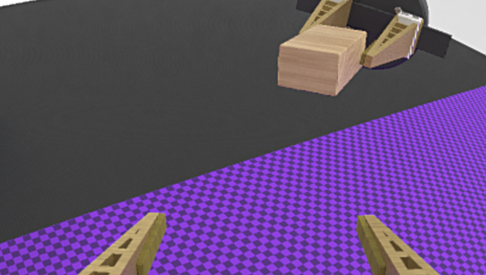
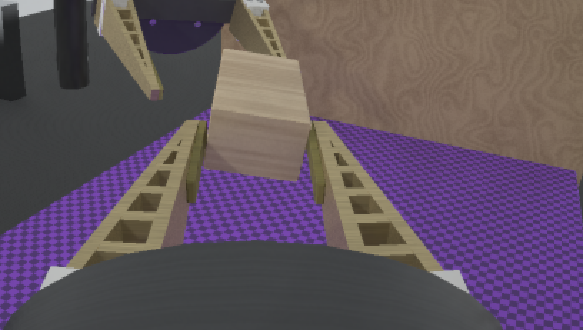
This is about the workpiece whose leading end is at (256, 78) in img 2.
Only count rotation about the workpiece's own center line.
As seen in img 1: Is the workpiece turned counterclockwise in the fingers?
Yes
